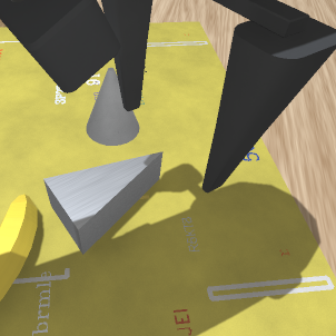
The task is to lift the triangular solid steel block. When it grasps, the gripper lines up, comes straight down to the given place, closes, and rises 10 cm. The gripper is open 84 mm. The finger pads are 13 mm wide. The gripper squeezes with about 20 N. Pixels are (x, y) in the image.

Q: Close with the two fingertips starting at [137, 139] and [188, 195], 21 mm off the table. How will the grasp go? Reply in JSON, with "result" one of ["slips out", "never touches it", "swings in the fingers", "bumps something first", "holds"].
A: {"result": "slips out"}
